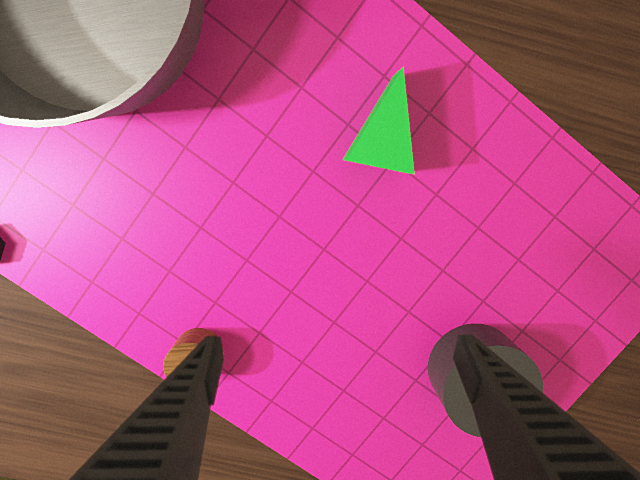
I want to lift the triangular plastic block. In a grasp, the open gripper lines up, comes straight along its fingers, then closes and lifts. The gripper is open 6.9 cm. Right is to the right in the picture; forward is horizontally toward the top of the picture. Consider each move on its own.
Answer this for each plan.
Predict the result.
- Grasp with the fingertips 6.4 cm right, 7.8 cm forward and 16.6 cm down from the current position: A finger hits the triangular plastic block on the way in.
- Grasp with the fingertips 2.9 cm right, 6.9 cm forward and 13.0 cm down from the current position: The fingers miss it, and close on air.
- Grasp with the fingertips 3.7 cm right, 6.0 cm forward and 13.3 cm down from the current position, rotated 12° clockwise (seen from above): The fingers miss it, and close on air.
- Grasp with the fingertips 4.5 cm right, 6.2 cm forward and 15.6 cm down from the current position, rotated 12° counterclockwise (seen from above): It's held firmly, and lifts cleanly.
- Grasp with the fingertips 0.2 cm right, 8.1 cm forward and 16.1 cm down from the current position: A finger hits the triangular plastic block on the way in.
